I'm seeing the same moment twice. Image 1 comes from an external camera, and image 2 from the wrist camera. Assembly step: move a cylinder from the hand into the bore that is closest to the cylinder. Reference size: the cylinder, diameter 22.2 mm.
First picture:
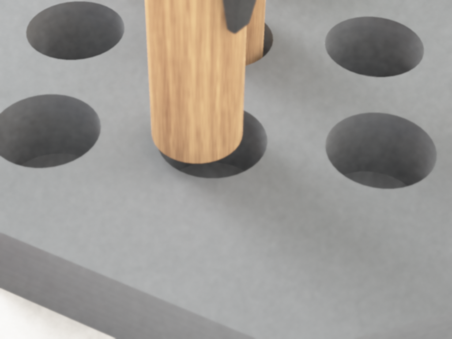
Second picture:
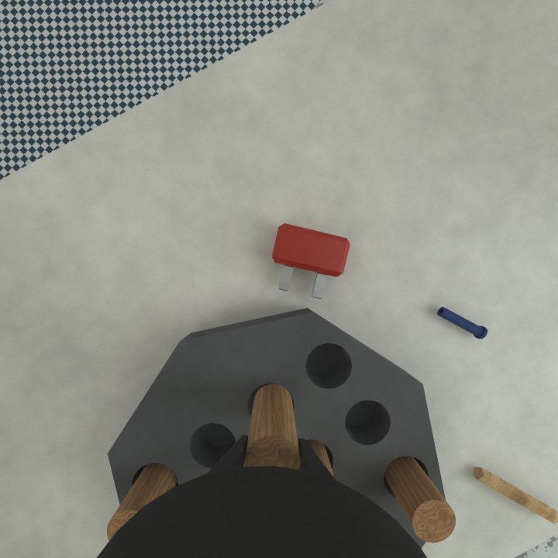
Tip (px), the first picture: x=197, y=131
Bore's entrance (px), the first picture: x=212, y=139
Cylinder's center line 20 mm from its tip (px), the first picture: x=196, y=67
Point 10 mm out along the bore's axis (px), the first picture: x=212, y=109
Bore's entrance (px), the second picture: x=270, y=405
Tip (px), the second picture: x=272, y=402
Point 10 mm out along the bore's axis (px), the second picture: x=270, y=414
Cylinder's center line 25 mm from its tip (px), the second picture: x=272, y=426
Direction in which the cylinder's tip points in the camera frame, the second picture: [-0.02, -0.03, 1.00]
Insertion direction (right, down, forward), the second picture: [-0.02, -0.03, 1.00]
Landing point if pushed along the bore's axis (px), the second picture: x=272, y=398
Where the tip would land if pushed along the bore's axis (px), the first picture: x=197, y=146

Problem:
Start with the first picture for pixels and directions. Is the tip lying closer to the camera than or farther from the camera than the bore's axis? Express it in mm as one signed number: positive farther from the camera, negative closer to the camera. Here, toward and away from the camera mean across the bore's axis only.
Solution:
-2.6

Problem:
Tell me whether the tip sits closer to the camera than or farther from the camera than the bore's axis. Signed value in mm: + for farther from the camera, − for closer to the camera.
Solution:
-2.6
